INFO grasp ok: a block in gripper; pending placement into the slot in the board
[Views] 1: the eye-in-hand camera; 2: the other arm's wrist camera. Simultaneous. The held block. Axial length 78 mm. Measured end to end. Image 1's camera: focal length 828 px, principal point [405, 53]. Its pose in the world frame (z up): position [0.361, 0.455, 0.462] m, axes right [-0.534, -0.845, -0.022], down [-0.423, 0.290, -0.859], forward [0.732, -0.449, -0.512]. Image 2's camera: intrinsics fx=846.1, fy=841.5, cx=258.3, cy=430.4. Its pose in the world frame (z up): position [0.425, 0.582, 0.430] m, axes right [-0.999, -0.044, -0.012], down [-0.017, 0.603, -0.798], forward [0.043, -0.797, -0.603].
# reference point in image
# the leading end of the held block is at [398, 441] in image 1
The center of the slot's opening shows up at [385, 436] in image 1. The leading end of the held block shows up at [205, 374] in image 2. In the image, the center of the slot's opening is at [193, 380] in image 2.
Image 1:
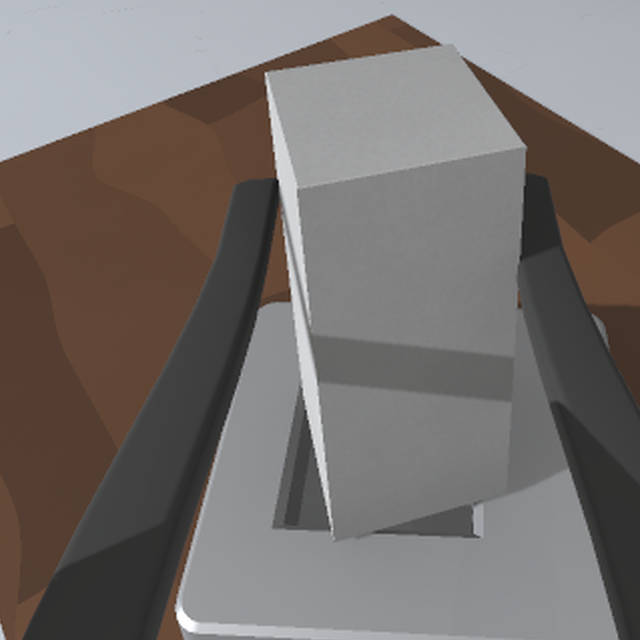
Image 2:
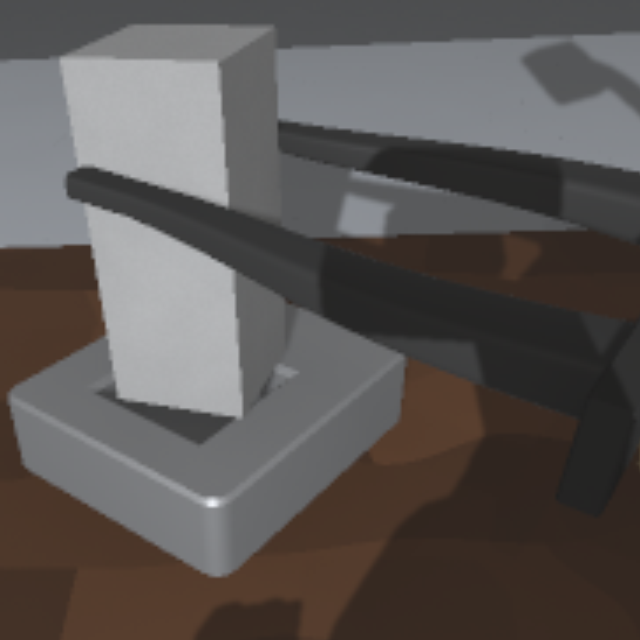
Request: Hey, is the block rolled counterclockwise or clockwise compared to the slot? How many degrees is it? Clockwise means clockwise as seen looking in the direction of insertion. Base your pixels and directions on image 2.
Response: counterclockwise, 19°
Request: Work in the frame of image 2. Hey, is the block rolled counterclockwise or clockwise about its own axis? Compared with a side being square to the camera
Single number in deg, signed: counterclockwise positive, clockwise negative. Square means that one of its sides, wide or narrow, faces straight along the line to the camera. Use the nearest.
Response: -25
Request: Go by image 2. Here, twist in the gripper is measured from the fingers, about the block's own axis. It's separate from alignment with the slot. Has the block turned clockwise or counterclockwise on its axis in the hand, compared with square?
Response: counterclockwise
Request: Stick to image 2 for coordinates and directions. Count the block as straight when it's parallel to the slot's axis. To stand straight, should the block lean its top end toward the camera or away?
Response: toward
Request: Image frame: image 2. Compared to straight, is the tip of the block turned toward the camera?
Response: Yes
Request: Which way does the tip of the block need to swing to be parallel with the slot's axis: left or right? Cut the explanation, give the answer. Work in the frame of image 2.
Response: left
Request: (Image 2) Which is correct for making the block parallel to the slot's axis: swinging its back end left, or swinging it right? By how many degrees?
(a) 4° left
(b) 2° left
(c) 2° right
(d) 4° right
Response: c
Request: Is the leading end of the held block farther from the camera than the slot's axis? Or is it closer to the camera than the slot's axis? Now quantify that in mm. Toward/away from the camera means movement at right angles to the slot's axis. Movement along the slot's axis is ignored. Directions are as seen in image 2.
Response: farther, 1 mm
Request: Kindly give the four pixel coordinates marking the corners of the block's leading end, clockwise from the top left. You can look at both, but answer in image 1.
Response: [303, 395], [450, 359], [506, 493], [334, 543]
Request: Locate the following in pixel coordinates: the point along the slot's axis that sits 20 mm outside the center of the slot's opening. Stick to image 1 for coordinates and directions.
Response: [381, 370]
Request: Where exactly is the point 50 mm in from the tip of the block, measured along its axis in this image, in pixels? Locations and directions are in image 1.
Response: [390, 246]
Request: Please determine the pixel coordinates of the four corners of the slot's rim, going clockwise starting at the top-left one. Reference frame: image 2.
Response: [94, 387], [187, 331], [290, 372], [199, 439]
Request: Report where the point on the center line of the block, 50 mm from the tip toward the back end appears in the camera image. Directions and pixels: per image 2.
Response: [185, 178]
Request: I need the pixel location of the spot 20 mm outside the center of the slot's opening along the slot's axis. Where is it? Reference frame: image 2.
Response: [188, 309]
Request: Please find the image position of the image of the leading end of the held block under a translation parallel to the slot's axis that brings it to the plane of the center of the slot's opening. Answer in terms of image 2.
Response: [205, 377]
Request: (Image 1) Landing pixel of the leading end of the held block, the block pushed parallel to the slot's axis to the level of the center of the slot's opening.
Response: [398, 444]
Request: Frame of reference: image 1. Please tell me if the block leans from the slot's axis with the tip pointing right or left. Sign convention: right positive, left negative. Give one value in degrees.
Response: 0
